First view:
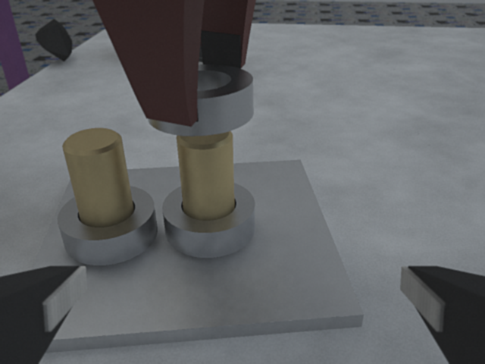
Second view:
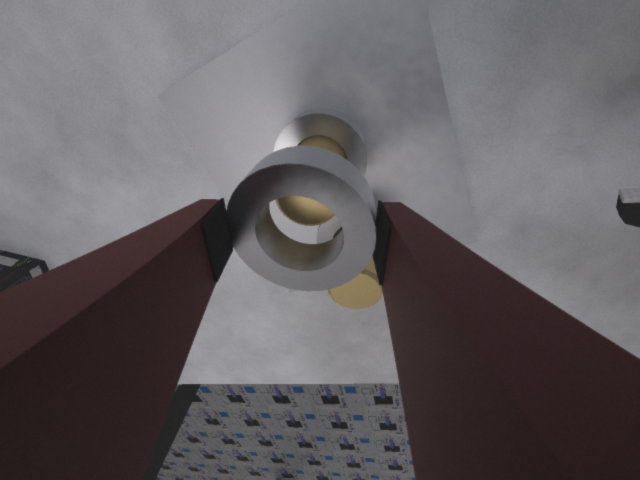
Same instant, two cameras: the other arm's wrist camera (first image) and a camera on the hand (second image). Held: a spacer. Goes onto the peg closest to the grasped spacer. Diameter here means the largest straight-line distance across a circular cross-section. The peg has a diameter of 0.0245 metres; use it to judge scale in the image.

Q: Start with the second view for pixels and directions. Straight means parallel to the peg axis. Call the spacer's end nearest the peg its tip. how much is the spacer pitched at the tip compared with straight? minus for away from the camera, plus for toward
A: +2°
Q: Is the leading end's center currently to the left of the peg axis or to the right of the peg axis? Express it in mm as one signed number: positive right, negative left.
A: 1.9
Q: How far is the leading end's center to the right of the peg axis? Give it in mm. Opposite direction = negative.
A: 1.9
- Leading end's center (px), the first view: [201, 114]
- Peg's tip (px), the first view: [204, 133]
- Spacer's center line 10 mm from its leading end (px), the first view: [199, 91]
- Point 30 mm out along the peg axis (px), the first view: [200, 64]
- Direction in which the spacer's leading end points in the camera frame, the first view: [0.03, 0.86, 0.51]
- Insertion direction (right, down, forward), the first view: [0.01, 0.84, 0.53]
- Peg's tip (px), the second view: [306, 198]
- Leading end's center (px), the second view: [308, 211]
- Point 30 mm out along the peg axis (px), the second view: [289, 246]
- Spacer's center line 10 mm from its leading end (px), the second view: [302, 228]
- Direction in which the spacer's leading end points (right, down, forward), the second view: [0.14, -0.57, 0.81]
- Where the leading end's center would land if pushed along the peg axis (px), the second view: [312, 199]
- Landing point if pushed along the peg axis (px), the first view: [202, 134]
